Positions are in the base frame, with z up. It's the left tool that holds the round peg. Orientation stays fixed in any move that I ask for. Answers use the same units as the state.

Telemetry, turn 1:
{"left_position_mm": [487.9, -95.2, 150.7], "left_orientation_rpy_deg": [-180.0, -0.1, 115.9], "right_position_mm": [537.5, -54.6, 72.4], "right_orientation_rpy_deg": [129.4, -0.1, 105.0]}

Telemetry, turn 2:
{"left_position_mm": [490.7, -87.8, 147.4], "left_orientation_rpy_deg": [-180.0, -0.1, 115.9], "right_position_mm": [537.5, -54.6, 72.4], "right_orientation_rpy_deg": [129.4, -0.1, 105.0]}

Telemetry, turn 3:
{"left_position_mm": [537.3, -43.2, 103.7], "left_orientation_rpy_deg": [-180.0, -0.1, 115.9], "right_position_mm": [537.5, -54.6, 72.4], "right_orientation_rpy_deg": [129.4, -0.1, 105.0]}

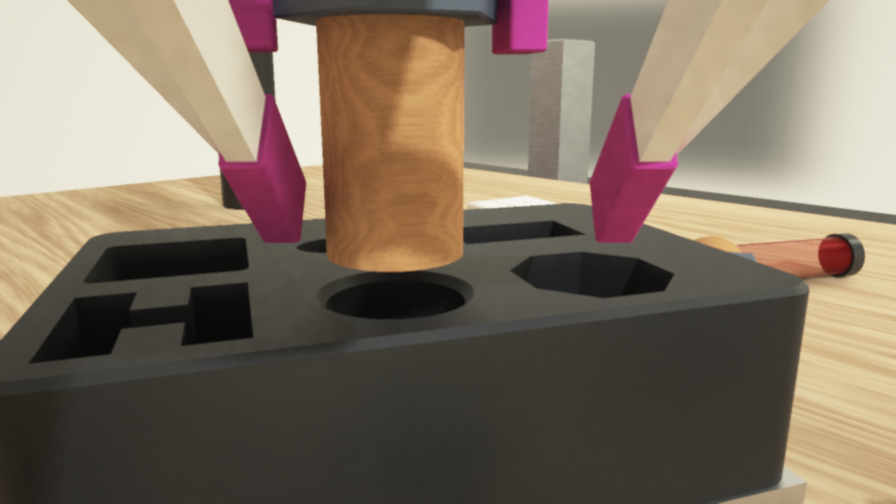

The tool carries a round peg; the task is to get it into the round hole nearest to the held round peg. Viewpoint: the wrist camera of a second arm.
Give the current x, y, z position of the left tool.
[537.3, -43.2, 103.7]
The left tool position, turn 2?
[490.7, -87.8, 147.4]
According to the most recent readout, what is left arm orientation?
[-180.0, -0.1, 115.9]
